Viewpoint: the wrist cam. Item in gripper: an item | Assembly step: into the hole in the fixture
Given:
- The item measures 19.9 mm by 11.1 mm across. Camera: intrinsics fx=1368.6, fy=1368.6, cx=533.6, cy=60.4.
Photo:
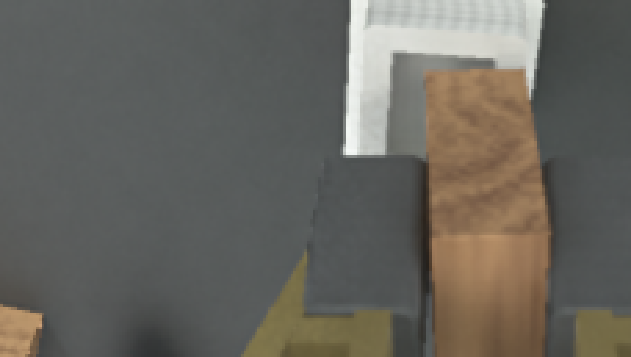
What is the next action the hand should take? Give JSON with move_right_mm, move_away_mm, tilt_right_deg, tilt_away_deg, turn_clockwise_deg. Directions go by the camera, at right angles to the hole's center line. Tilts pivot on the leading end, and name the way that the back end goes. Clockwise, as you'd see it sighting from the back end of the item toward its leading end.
{"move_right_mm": -4.3, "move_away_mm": 0.1, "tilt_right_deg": -4, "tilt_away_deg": 1, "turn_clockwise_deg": 5}
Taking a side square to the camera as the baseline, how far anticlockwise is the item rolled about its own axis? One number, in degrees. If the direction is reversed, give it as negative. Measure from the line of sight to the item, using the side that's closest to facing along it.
-4
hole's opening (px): (437, 128)
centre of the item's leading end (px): (475, 141)
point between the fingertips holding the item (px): (484, 215)
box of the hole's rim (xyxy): [382, 50, 497, 200]
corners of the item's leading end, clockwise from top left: (425, 70), (525, 67), (521, 207), (427, 211)
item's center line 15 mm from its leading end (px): (482, 225)
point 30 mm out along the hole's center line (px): (427, 311)
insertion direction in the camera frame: [-0.02, -0.56, 0.83]
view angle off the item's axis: 36°
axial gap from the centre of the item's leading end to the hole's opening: 2.4 mm
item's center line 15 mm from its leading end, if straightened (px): (473, 227)
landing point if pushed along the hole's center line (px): (475, 128)
